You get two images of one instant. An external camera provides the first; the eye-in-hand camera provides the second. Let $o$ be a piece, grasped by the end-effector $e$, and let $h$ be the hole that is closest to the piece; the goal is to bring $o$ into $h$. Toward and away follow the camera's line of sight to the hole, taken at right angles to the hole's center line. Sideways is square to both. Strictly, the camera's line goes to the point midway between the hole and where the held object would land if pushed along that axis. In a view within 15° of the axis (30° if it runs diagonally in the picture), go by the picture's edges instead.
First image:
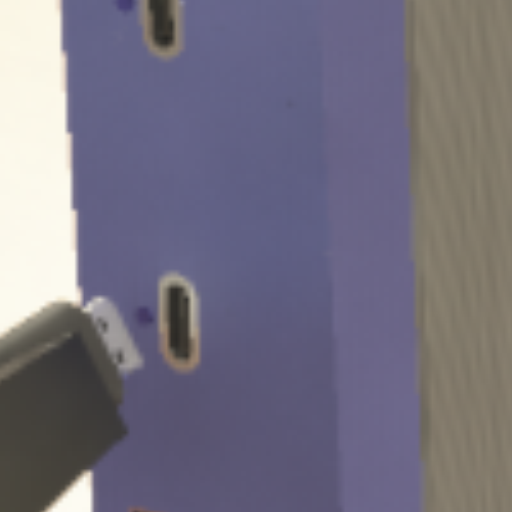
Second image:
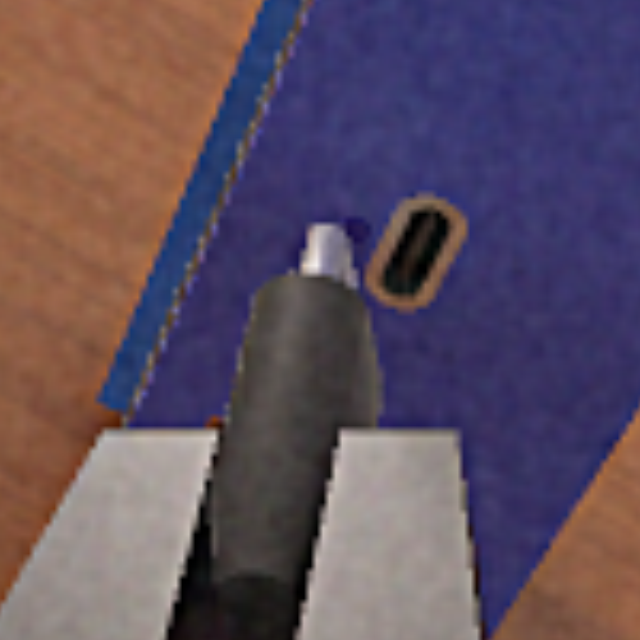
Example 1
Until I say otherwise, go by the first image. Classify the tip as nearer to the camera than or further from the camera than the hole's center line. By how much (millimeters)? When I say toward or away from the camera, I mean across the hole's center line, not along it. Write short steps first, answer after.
The first image: tip at (118,332), hole at (178,322)
The second image: tip at (335,269), hole at (415,253)
Let g be the gap along the axis, d the offset away from the first image's camera, and s the offset downward in the first image
s ≈ -2.2 mm
In the first image it looks 5.8 mm out along the axis: 0.67 g + 0.74 d = 5.8
In the second image it looks -4.6 mm across the axis (right is positive): -0.89 d + 0.45 s = -4.6
Solving: g = 4.2 mm, d = 4.1 mm
Answer: further, 4.1 mm

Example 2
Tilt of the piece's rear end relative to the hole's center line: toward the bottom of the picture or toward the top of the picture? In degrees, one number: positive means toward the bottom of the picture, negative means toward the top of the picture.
3

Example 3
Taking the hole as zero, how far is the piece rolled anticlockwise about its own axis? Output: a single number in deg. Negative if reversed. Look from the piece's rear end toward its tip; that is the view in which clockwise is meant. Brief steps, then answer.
Across its tip, its midline runs from (100,296) to (136,368)
Matched to the hole, that would run from (116,295) to (120,369)
So it's rolled about 27° anticlockwise
Answer: 27

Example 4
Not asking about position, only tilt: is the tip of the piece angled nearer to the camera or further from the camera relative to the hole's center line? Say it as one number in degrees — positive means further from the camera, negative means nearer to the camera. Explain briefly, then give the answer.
If it were straight, the piece would be seen about 43° from end-on
It's seen about 38° from end-on
Its rear end leans 43 - 38 = 5° nearer to the camera, so its tip points further from the camera
Answer: 5

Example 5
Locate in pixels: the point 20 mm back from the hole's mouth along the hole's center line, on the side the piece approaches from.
(61,390)

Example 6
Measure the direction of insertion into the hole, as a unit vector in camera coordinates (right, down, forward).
[0.67, -0.36, 0.65]

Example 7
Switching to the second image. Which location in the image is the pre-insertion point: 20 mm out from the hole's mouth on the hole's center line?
(349,458)

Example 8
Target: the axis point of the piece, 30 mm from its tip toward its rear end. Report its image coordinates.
(262,617)

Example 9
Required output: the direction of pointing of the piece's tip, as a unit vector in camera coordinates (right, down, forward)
[0.00, -0.74, 0.68]

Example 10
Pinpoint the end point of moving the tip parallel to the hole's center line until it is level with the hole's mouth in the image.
(349,230)

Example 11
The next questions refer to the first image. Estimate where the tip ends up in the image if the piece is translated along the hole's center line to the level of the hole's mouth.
(142,318)
